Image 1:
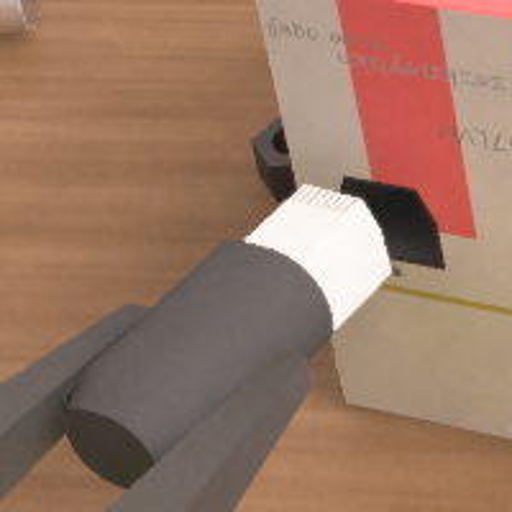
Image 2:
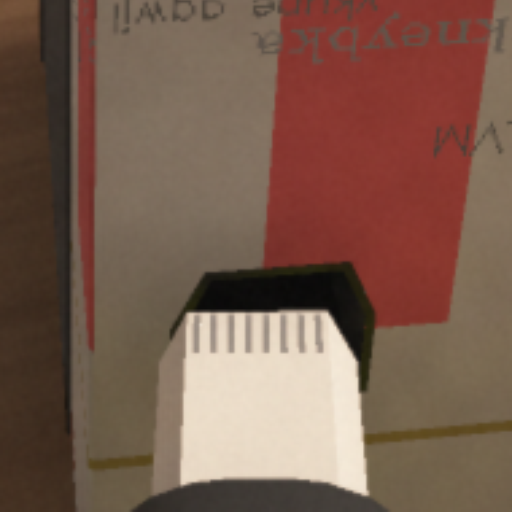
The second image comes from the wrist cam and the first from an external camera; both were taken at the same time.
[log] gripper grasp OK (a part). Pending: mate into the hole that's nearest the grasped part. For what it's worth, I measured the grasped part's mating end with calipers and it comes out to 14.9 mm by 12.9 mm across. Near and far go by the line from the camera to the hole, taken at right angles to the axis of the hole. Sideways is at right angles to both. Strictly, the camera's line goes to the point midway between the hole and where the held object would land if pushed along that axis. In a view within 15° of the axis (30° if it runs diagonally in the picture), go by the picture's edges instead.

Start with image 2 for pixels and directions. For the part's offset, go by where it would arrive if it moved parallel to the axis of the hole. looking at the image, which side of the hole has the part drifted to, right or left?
left
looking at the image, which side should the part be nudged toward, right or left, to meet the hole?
right
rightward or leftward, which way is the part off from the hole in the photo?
leftward
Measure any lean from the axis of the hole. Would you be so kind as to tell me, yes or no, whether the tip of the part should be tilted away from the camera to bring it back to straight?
No
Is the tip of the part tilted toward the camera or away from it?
away
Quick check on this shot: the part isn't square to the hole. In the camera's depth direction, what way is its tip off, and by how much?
Away from the camera, 2°
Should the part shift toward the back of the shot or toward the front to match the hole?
Toward the back
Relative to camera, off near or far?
Near
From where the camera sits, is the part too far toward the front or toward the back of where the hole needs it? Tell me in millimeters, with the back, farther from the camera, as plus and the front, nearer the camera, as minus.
-5.0 mm
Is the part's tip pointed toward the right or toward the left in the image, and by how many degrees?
Toward the right, 9°
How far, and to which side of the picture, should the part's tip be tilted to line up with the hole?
9° to the left
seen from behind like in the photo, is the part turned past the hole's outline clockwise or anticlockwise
anticlockwise
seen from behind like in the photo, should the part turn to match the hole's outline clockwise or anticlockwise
clockwise
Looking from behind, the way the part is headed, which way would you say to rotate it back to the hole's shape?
Clockwise.
